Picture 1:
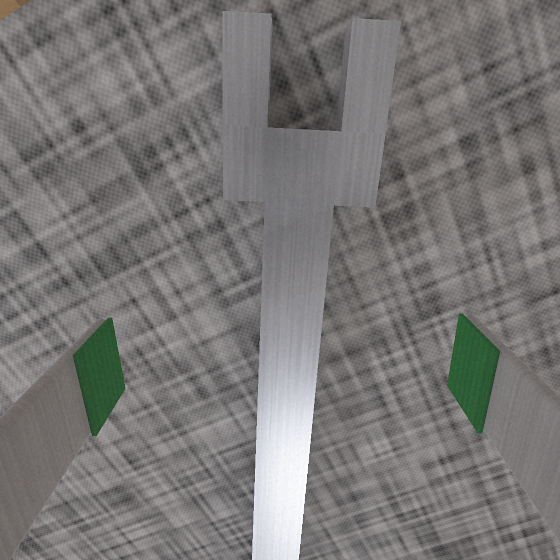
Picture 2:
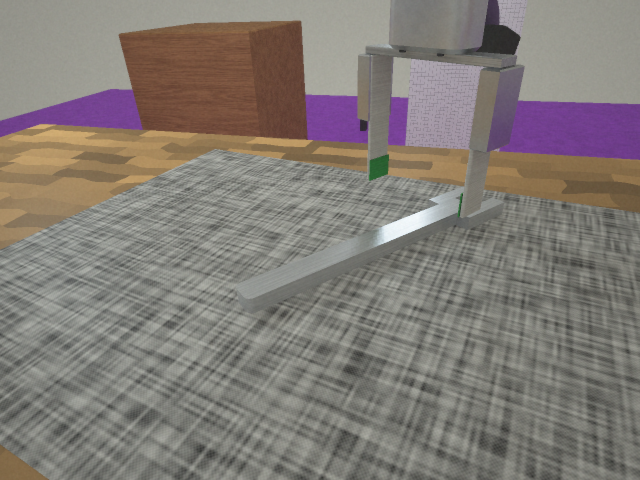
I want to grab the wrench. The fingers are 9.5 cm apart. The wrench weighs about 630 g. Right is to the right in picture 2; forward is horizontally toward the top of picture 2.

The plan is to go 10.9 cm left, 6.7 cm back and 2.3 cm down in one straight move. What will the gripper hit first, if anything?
Nothing
